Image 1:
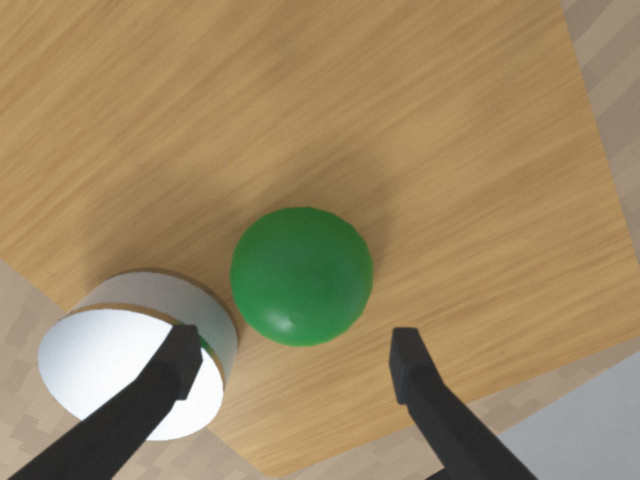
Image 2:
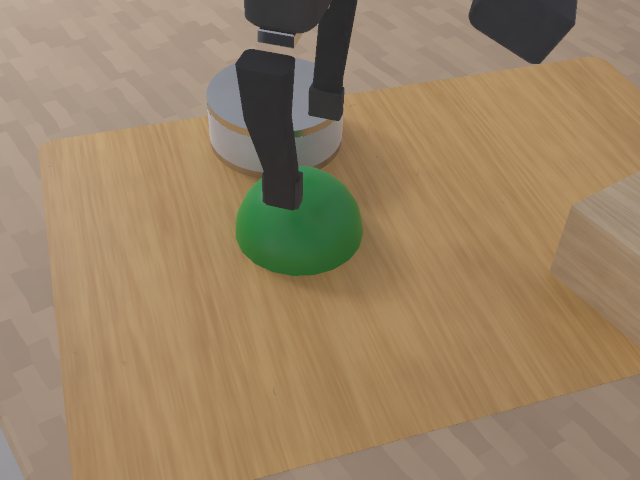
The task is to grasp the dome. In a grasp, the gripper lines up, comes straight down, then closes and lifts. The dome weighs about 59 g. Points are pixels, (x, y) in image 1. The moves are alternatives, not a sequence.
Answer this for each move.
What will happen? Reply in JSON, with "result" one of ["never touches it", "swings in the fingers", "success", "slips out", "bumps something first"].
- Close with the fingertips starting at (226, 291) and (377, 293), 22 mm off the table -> {"result": "slips out"}
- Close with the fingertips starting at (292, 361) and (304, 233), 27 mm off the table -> {"result": "slips out"}
